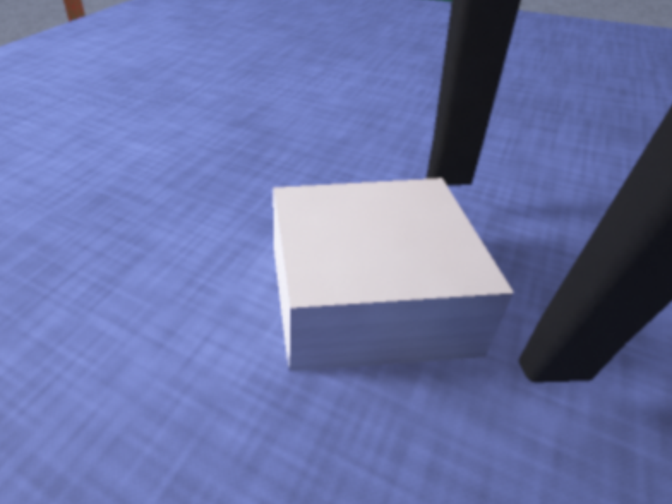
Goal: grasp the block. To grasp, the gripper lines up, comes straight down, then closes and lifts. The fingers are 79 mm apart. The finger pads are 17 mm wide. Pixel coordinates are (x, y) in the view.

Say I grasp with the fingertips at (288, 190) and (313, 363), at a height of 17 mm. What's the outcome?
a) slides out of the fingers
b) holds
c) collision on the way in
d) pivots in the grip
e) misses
b
